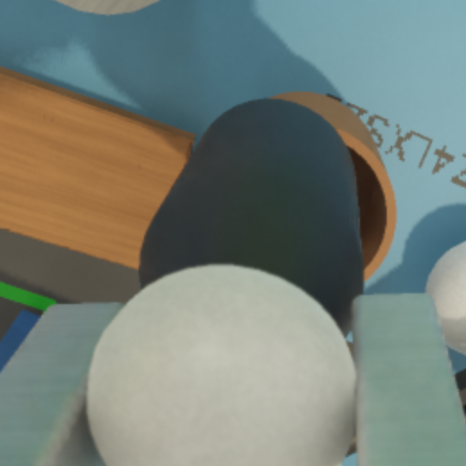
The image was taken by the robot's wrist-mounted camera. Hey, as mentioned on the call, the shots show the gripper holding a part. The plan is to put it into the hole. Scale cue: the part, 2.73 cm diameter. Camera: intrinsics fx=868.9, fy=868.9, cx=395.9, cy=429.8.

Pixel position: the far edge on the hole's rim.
(306, 293)
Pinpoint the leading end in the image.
(274, 183)
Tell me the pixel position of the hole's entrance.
(305, 217)
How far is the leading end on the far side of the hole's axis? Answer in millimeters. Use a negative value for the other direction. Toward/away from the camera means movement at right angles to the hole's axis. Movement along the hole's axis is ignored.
-6.4
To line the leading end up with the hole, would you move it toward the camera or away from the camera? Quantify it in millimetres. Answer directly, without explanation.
6.4 mm away
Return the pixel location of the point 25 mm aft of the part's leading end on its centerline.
(264, 229)
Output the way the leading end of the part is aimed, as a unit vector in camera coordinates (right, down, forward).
[-0.06, -0.51, 0.86]
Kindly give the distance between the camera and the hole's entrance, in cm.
15.7 cm
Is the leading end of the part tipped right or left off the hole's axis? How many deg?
3 degrees right
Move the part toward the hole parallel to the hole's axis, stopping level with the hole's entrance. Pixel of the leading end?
(274, 179)
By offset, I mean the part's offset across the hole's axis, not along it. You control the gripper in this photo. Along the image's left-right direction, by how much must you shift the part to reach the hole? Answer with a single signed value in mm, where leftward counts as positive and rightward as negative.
-5.2 mm
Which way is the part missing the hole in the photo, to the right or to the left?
It's missing it to the left.
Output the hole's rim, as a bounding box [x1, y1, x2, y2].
[223, 132, 386, 293]
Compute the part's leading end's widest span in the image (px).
162
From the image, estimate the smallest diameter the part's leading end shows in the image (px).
153
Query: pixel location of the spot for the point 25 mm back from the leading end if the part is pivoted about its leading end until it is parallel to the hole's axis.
(272, 229)
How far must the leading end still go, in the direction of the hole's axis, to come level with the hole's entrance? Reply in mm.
2.6 mm
